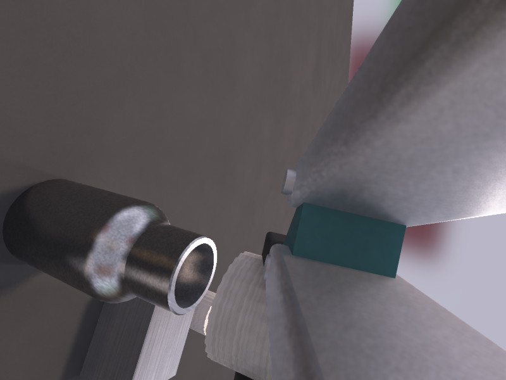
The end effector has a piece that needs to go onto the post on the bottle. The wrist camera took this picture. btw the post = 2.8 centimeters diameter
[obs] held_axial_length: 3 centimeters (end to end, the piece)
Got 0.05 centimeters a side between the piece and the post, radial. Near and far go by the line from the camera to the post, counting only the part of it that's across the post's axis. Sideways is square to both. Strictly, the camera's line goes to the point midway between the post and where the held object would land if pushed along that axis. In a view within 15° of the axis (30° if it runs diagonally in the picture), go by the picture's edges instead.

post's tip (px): (196, 275)
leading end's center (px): (232, 302)
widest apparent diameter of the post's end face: 81 px
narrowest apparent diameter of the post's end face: 37 px
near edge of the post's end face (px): (177, 266)
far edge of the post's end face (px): (211, 281)
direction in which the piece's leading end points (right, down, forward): [-0.92, -0.19, 0.35]
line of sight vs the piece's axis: 71.5 deg
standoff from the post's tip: 17.3 mm
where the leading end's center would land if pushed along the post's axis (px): (188, 285)
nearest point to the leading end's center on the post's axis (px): (239, 291)

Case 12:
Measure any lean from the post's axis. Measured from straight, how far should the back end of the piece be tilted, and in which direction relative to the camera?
2.1°, toward the camera

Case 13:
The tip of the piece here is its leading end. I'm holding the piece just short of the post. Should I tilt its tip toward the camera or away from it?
Away from the camera.

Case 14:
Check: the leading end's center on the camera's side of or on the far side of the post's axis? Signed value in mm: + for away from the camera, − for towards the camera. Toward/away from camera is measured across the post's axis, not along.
-2.2
